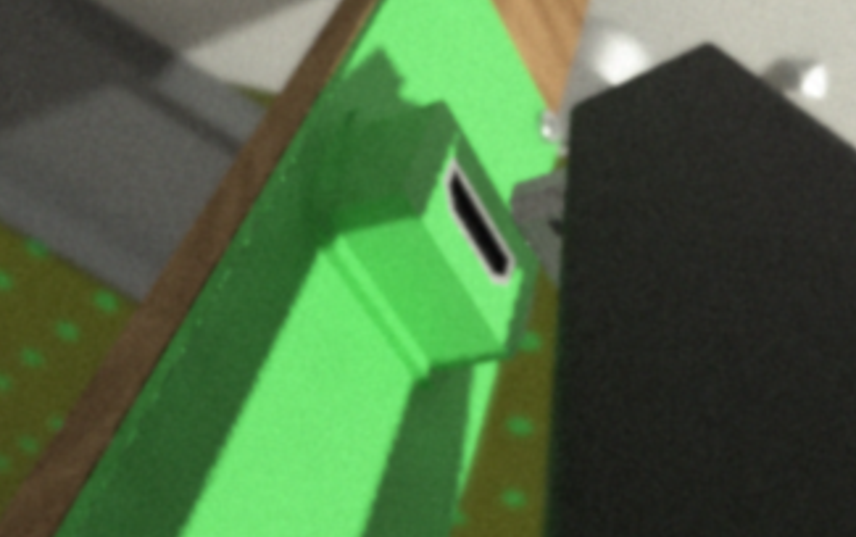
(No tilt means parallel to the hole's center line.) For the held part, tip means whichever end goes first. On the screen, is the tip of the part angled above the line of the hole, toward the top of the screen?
No

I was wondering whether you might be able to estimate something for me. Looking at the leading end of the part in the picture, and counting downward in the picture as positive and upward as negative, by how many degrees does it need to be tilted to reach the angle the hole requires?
-3°

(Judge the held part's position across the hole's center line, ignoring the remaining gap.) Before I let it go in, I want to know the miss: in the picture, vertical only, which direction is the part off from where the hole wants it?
Down

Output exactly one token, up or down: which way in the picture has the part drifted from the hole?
down

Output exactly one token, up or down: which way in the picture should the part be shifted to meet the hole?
up

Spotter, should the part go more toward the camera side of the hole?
No

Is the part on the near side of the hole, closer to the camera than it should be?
Yes

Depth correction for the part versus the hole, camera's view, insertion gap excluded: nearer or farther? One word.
farther
